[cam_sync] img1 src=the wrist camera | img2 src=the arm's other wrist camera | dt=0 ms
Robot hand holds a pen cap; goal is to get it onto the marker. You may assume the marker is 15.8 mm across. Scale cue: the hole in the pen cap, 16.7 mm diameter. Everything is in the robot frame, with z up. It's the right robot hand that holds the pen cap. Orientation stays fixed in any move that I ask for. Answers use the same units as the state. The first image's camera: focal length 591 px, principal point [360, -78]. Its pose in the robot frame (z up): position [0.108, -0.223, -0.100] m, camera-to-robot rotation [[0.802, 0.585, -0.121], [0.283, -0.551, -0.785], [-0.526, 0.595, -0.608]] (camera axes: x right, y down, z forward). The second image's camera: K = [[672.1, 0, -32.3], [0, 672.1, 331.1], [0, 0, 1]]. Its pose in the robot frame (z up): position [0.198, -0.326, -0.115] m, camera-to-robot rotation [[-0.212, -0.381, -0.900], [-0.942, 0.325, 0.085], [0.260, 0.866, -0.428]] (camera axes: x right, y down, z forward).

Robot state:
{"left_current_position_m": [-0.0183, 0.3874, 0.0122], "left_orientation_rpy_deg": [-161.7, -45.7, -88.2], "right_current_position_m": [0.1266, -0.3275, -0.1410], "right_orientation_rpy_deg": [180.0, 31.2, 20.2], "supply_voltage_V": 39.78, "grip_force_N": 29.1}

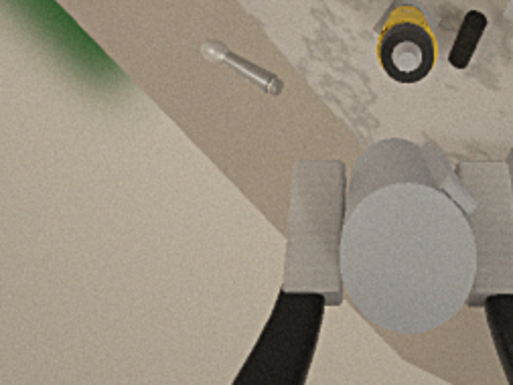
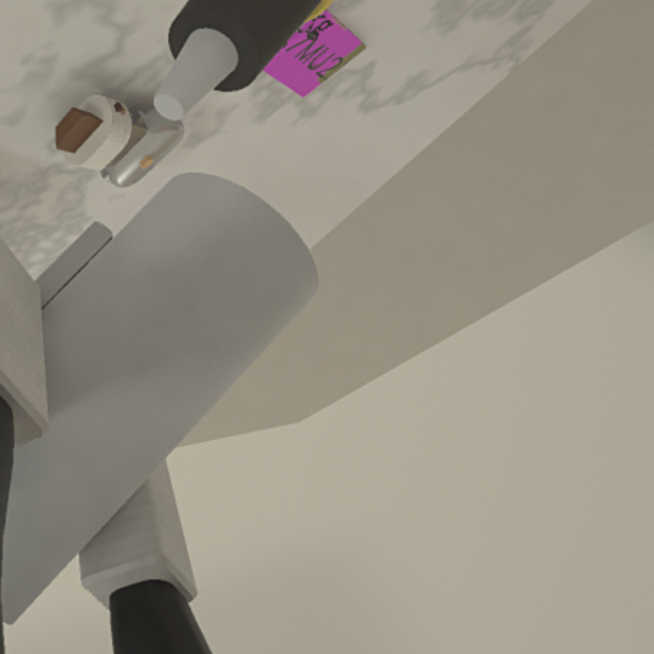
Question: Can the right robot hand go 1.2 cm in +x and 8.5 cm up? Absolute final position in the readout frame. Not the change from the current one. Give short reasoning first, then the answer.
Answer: Now at [0.1266, -0.3275, -0.1410]
Move by [0.0120, 0.0000, 0.0850]
x: 0.1266 + 0.0120 = 0.1386
y: -0.3275 + 0.0000 = -0.3275
z: -0.1410 + 0.0850 = -0.0560
Answer: [0.1386, -0.3275, -0.0560]
